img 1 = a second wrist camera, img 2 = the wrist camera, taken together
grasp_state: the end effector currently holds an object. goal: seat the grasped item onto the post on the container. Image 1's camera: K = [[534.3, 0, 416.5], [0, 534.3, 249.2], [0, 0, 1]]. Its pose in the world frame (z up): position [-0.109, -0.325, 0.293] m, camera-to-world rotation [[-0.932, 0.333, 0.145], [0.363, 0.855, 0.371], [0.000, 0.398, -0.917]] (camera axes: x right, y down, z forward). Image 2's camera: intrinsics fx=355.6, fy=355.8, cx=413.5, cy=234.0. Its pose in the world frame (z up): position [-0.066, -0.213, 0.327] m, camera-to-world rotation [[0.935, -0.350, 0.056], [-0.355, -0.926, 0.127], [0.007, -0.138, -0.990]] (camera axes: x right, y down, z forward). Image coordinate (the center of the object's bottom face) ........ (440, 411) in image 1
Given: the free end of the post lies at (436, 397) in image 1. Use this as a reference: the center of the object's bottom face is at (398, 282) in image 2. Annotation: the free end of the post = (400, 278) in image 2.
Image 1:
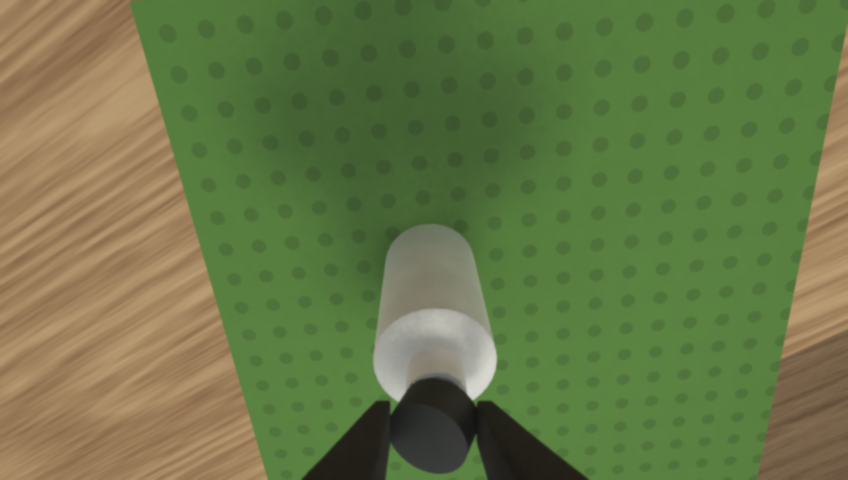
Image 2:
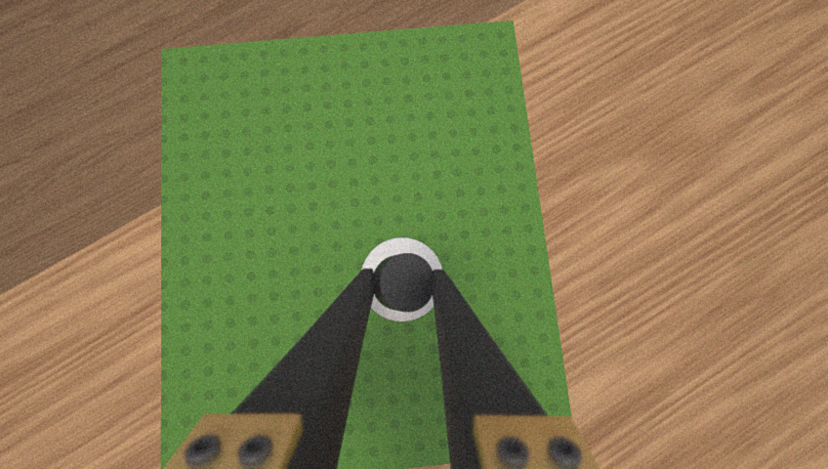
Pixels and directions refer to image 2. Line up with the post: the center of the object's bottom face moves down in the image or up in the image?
up

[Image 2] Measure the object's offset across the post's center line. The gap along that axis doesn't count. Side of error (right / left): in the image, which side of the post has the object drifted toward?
Left

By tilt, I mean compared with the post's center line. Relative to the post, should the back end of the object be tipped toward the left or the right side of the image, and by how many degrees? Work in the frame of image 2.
Toward the left side, 22 degrees

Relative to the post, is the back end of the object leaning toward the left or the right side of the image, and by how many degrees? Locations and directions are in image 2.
Toward the right side, 22 degrees
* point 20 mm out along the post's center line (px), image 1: (438, 438)
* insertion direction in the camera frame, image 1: [0.00, -0.40, 0.92]
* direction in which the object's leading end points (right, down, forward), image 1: [0.37, -0.37, 0.85]
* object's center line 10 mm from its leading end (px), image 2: (405, 282)
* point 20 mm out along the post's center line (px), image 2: (399, 277)
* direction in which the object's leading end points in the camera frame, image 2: [-0.38, 0.12, 0.92]
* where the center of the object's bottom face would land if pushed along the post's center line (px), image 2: (398, 282)
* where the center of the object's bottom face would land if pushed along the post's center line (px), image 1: (439, 392)
